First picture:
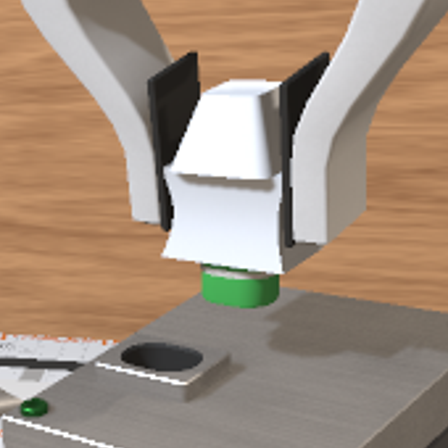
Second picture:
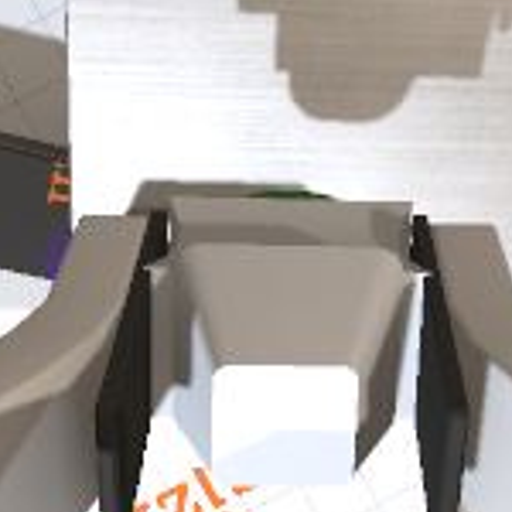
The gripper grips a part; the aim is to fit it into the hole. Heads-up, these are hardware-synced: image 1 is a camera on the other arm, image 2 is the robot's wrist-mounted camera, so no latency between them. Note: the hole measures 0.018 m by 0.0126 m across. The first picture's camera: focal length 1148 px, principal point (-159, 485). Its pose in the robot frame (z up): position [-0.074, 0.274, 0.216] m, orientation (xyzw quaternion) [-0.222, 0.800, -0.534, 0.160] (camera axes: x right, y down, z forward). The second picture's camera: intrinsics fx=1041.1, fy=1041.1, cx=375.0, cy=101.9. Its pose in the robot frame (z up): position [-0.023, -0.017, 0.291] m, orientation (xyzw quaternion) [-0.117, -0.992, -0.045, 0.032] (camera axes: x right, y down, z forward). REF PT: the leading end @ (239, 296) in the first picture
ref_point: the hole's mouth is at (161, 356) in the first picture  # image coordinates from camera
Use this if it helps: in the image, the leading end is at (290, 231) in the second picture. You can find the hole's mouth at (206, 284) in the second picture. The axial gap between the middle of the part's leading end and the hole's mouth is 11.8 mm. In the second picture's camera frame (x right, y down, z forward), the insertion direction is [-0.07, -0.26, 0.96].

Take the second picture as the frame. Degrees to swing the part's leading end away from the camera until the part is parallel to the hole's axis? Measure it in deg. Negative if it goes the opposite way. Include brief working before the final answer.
Leading end at (290, 231)
30 mm back along its center line: (287, 342)
If it were straight, that would be at (287, 342)
The difference has a component of 0.0 px closer to the camera
At about 8.75 px/mm, that's 0.0 / 8.75 = 0.0 mm
Its back end leans asin(0.0 / 30) = 0° that way
So: 0
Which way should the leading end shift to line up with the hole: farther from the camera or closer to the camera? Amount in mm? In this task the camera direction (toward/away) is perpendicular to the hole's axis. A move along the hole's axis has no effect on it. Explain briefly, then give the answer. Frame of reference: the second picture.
The second picture: leading end at (290, 231), hole at (206, 284)
The first picture: leading end at (239, 296), hole at (161, 356)
Let g be the gap along the axis, d the offset away from the second picture's camera, and s the offset to the right in the second picture
s ≈ 10.5 mm
In the second picture it looks -8.6 mm out along the axis: 0.43 g + 0.9 d - 0.07 s = -8.6
In the first picture it looks 12.6 mm out along the axis: 0.91 g - 0.32 d - 0.26 s = 12.6
Solving: g = 11.8 mm, d = -14.4 mm
So: 14.4 mm farther
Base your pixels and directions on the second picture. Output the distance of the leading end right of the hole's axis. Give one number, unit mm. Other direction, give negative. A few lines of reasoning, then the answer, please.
Leading end at (290, 231), hole at (206, 284)
Gap along the axis ≈ 11.8 mm
Pushed straight in, it lands at (291, 200)
Its miss has a component of 73.5 px right
Scale that way ≈ 7.0 px/mm
Offset = 73.5 / 7.0 = 10.5 mm
So: 10.5
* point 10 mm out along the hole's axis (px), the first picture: (160, 316)
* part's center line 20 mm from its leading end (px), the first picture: (241, 209)
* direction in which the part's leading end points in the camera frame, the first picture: [0.15, 0.86, 0.49]
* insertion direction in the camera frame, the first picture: [0.15, 0.86, 0.49]
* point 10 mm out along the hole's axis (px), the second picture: (199, 316)
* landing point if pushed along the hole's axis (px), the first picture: (238, 345)
